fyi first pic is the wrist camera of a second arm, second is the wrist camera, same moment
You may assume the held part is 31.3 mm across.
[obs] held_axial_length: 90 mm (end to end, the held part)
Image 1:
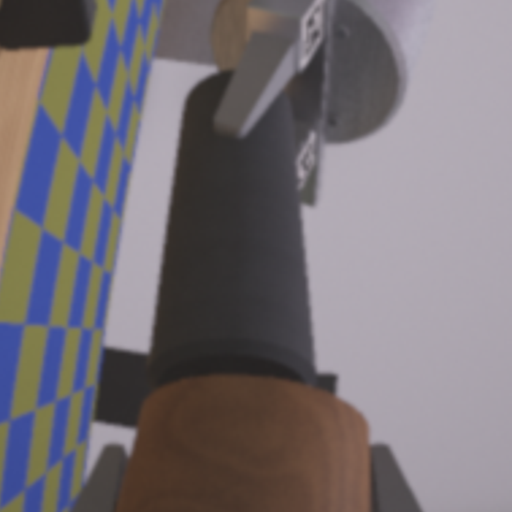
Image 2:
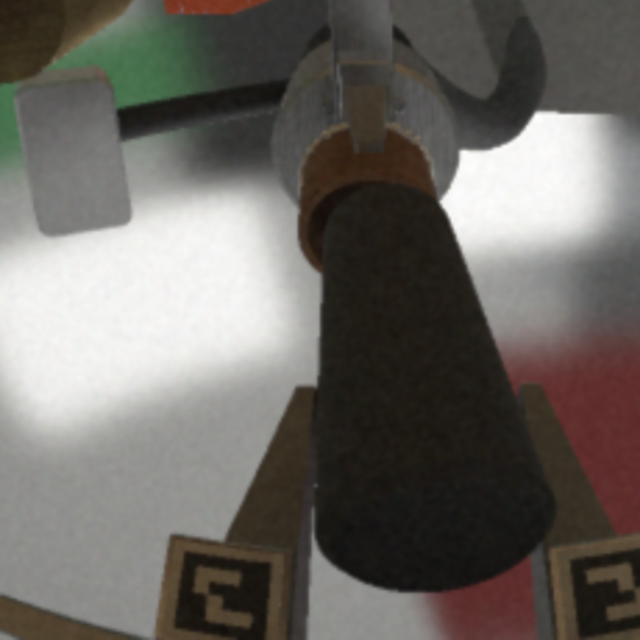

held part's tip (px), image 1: (231, 392)
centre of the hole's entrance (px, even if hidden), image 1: (254, 429)
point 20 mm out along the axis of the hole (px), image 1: (266, 336)
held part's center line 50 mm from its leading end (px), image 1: (235, 207)
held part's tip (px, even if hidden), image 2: (388, 237)
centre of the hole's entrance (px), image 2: (371, 234)
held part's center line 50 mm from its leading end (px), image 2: (408, 366)
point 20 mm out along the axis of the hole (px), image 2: (375, 281)
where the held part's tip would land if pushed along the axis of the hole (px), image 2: (386, 217)
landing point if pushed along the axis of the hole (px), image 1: (224, 435)
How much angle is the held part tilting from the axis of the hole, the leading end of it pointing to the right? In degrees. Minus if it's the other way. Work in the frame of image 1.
+6.6
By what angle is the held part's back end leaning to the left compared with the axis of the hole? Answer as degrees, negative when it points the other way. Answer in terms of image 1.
+6.6
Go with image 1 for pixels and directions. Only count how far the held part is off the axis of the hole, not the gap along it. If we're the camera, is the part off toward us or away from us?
away from us
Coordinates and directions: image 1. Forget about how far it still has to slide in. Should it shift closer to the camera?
Yes
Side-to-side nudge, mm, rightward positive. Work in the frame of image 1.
5 mm
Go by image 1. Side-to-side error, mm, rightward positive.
-5 mm
